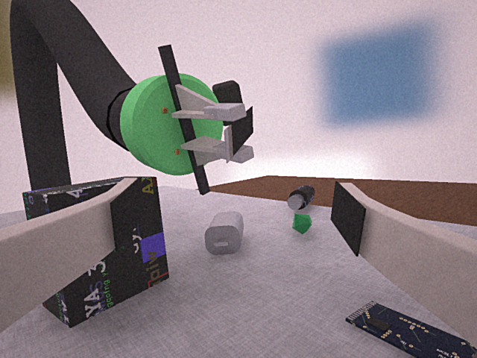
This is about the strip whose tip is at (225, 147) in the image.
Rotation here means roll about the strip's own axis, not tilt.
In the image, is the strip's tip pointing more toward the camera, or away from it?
toward

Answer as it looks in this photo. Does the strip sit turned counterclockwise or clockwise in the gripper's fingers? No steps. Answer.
clockwise
